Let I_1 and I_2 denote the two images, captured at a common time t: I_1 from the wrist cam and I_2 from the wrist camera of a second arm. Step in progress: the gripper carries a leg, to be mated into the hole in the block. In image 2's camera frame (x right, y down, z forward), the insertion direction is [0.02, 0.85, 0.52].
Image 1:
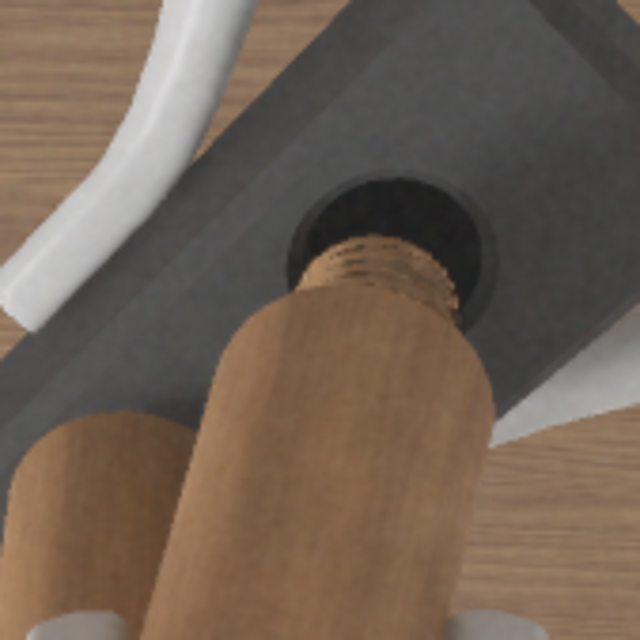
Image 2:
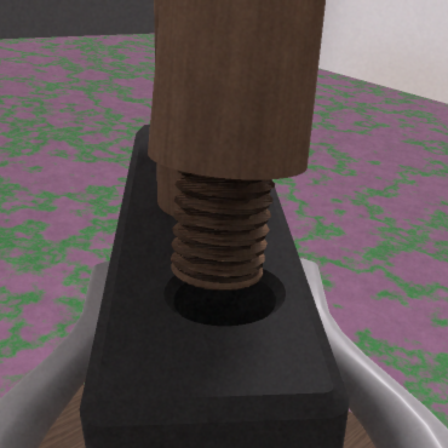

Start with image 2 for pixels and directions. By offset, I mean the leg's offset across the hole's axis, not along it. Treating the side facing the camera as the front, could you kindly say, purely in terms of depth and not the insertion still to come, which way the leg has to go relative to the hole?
Toward the front
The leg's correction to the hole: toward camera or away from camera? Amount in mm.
Toward camera, 3 mm.
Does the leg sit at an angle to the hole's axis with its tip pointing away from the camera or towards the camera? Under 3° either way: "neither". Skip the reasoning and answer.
Towards
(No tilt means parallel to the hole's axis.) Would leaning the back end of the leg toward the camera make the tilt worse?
No
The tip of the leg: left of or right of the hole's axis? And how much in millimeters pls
Left, 1 mm
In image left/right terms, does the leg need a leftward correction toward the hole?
No
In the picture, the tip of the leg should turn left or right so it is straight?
right
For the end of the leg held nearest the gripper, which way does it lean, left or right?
right
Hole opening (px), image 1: (392, 269)
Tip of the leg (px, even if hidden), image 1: (378, 307)
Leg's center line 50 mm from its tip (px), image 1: (299, 619)
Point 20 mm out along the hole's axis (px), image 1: (402, 372)
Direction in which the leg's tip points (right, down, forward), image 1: [0.18, -0.63, 0.76]
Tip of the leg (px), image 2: (216, 272)
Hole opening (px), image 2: (224, 291)
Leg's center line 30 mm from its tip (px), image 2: (234, 87)
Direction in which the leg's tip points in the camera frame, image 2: [-0.08, 0.91, 0.42]
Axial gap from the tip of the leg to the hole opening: 2 mm
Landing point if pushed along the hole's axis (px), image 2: (216, 281)
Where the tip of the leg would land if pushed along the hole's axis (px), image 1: (377, 298)
